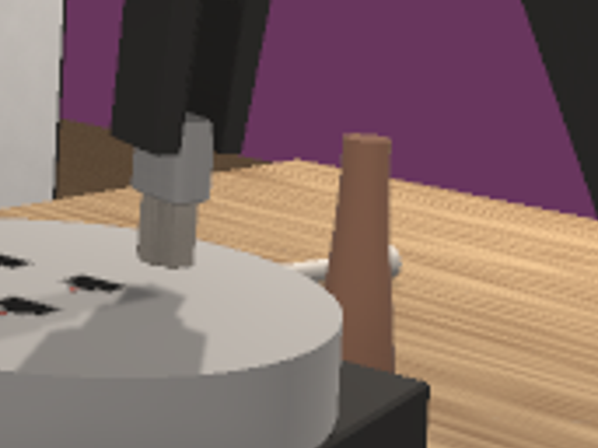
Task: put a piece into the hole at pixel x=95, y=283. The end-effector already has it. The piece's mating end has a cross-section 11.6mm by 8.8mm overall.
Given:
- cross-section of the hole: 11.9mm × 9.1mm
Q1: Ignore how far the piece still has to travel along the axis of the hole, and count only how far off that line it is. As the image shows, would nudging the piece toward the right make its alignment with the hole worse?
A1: Yes
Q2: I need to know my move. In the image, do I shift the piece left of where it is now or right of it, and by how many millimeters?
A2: Left of it, 15.0 mm
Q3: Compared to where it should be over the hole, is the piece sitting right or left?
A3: right
